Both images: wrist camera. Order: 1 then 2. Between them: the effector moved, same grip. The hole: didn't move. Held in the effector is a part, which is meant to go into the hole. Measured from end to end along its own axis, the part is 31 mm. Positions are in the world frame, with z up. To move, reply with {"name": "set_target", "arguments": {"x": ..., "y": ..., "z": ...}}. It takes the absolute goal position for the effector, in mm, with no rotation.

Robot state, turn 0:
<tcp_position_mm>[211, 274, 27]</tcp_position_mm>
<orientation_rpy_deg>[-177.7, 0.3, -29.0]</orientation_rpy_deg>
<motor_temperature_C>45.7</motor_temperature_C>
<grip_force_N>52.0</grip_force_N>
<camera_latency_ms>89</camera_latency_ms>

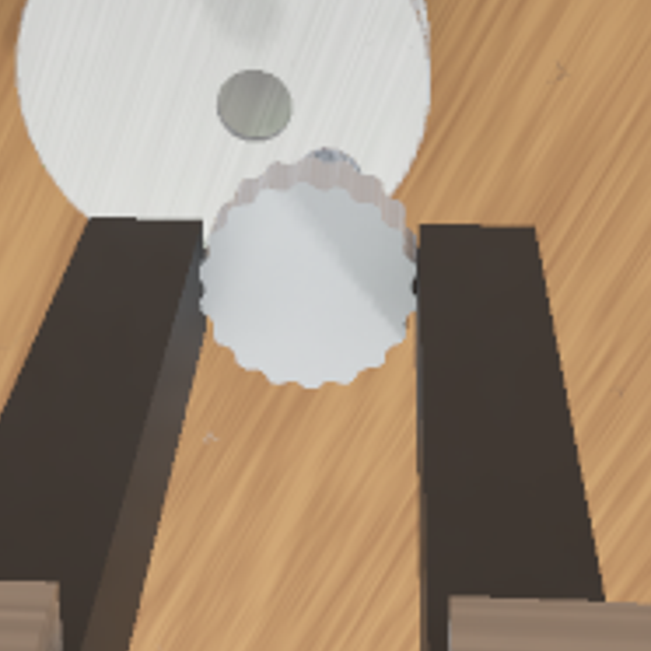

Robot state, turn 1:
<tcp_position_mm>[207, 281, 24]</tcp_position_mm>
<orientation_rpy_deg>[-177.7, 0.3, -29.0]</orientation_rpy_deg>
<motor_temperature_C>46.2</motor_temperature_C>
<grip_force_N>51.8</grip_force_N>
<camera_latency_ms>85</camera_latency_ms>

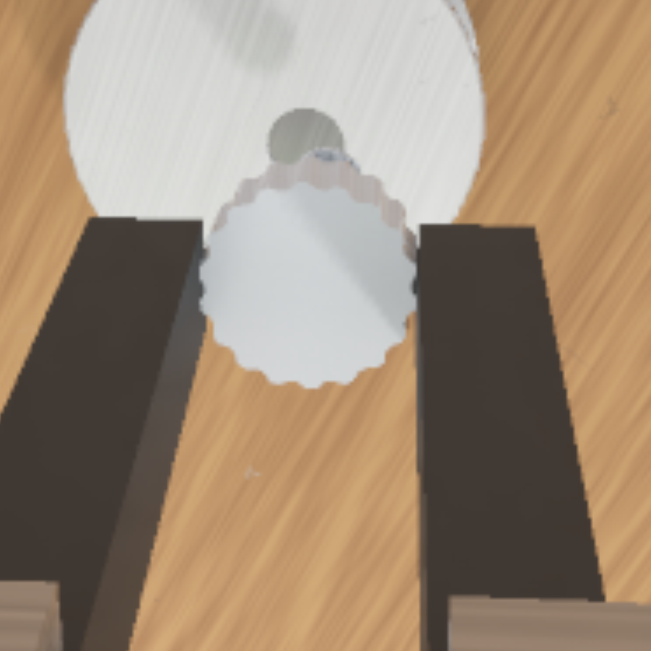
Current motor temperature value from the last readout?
46.2 C
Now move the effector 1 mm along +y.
{"name": "set_target", "arguments": {"x": 207, "y": 282, "z": 24}}
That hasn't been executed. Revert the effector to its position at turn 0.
{"name": "set_target", "arguments": {"x": 211, "y": 274, "z": 27}}
